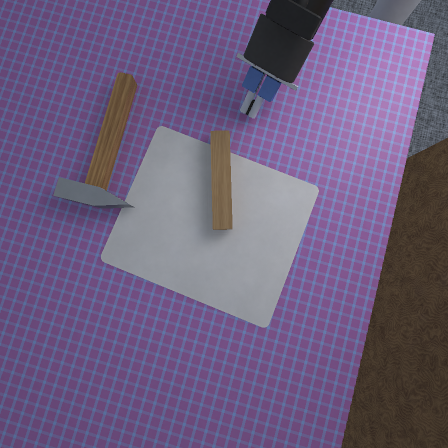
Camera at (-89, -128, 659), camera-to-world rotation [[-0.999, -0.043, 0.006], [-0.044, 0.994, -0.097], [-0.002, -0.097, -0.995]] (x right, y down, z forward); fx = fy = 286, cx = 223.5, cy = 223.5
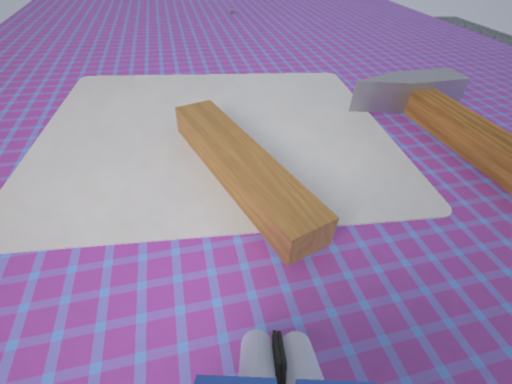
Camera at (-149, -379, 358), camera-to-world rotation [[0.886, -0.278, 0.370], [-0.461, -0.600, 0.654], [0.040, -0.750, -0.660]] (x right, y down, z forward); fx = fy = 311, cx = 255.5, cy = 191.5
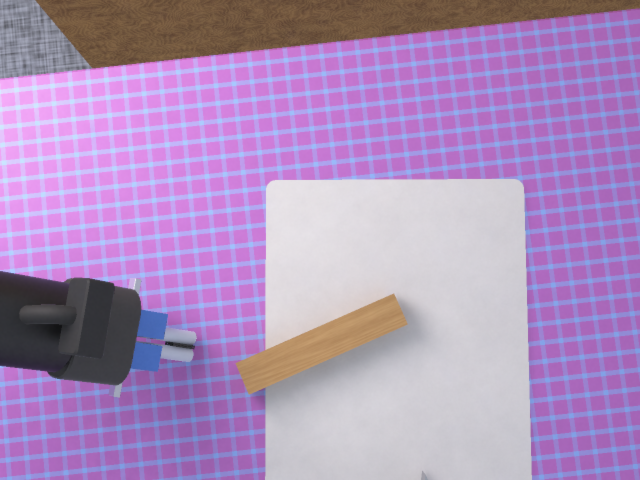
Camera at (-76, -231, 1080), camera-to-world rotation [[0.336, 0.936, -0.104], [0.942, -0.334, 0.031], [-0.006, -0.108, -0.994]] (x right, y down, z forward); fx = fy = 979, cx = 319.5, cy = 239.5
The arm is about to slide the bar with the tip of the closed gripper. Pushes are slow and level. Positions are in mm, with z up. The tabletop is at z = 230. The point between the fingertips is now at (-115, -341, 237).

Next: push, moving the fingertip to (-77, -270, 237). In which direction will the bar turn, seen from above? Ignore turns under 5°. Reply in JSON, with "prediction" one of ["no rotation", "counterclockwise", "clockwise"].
{"prediction": "counterclockwise"}

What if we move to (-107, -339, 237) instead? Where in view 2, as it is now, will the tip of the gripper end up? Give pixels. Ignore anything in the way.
(292, 333)

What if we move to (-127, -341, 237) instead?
(247, 362)

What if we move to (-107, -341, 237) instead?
(294, 336)
